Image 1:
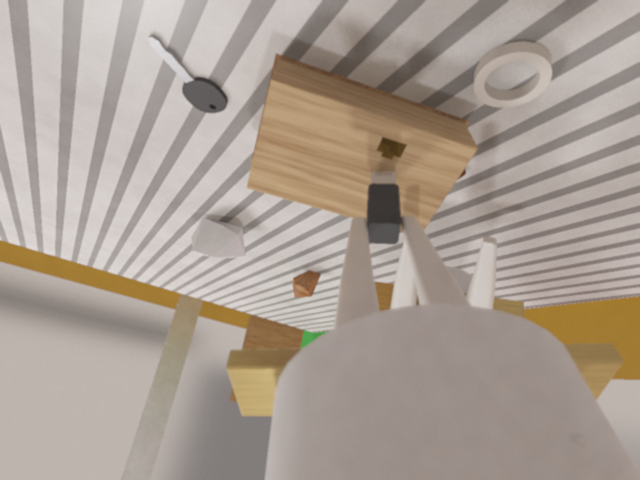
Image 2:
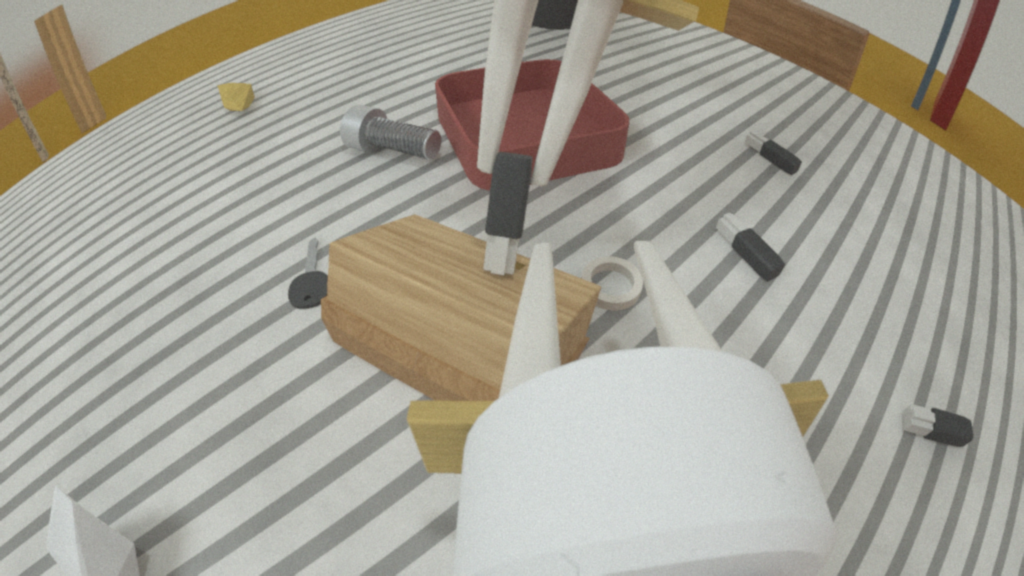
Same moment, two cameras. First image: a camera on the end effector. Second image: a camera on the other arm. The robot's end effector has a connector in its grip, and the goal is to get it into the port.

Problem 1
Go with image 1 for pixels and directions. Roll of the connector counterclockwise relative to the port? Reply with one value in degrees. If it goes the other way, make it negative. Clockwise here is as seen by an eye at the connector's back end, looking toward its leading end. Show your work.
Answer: Across its leading end, its midline runs from (371, 177) to (395, 177)
Matched to the port, that would run from (371, 173) to (393, 181)
So it's rolled about 21° counterclockwise
Answer: 21
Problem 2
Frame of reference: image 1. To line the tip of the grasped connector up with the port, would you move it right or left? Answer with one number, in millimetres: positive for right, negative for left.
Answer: 6.4
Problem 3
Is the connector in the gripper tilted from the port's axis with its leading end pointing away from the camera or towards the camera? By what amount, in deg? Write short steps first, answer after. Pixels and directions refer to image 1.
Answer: If it were straight, the connector would be seen about 33° from end-on
It's seen about 30° from end-on
Its back end leans 33 - 30 = 3° towards the camera, so its leading end points away from the camera
Answer: Away, 3°
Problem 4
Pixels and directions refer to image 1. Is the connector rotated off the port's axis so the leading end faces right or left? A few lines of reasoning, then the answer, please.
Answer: Leading end at (382, 177)
30 mm back along its center line: (383, 212)
If it were straight, that would be at (388, 214)
The difference has a component of 4.8 px left
At about 2.36 px/mm, that's 4.8 / 2.36 = 2.0 mm
Its back end leans asin(2.0 / 30) = 4° that way, so its leading end points right
Answer: Right
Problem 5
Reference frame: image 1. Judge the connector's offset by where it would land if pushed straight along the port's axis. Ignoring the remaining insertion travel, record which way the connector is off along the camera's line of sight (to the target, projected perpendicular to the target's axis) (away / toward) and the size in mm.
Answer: Away, 13.6 mm
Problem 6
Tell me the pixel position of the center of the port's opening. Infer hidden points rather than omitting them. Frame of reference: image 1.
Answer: (391, 147)
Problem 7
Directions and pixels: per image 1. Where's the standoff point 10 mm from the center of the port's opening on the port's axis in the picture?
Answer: (393, 158)
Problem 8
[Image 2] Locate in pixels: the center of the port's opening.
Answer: (510, 262)
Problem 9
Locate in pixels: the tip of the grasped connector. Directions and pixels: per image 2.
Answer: (499, 269)
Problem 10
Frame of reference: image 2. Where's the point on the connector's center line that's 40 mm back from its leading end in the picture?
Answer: (512, 169)
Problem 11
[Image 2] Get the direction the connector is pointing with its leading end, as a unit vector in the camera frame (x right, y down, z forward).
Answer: [-0.14, 0.91, 0.38]
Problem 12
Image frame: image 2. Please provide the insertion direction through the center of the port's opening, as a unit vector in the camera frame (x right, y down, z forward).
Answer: [-0.21, 0.88, 0.42]
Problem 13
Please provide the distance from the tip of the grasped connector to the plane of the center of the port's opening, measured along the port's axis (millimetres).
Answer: 2.3 mm
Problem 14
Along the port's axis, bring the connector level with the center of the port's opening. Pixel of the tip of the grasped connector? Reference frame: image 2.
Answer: (498, 274)
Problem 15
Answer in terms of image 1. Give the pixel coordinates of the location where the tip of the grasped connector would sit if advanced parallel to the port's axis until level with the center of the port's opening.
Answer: (382, 174)
